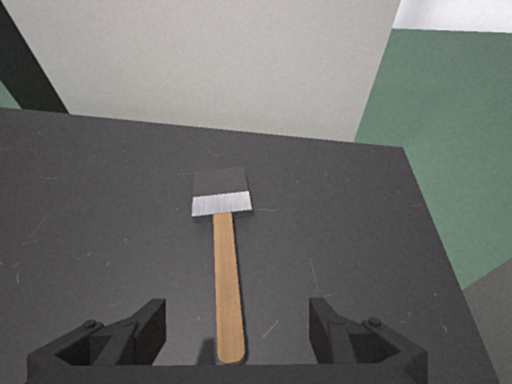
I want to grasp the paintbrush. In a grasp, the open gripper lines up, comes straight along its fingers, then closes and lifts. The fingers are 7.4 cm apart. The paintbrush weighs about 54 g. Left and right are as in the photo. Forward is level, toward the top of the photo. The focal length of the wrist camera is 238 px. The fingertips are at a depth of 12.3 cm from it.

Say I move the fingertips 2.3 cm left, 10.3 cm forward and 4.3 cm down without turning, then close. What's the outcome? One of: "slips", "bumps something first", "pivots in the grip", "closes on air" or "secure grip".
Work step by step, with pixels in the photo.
Open fingertips: (183, 215) and (261, 215)
Their height above the table: 2.3 cm
Way in: clear.
Between the pads: nothing. They close 0.4 cm short of it.
Answer: closes on air

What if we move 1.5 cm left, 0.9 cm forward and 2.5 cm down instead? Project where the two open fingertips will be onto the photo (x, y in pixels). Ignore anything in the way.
(157, 317) and (276, 316)

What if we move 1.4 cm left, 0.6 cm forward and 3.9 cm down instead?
(163, 328) and (276, 327)
